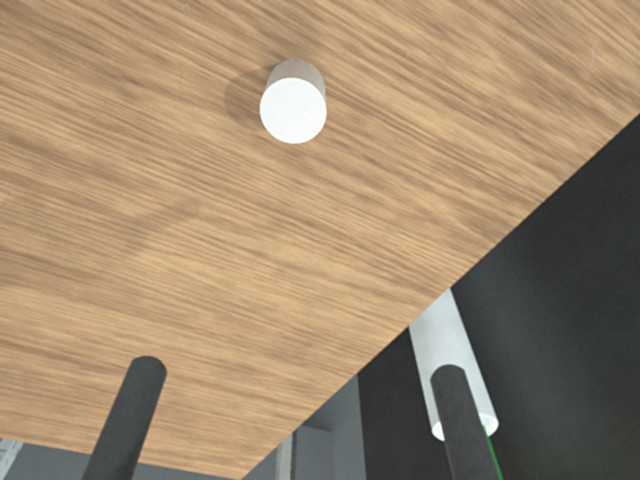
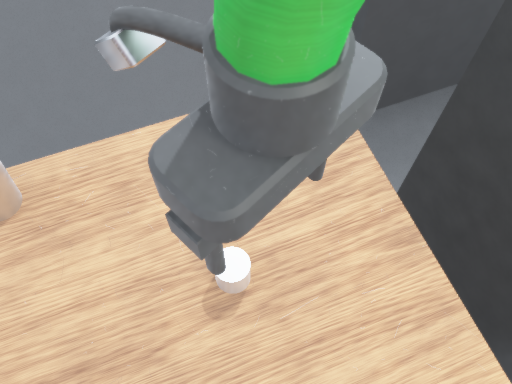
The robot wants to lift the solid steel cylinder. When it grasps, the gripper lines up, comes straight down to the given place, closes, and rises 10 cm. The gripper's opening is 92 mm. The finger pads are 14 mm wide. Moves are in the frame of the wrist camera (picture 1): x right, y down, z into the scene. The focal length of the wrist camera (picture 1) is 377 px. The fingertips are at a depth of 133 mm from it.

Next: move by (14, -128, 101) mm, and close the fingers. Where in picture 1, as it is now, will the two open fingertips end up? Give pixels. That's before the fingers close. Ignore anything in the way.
(257, 101) and (405, 109)

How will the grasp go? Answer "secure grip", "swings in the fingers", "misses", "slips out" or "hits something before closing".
secure grip
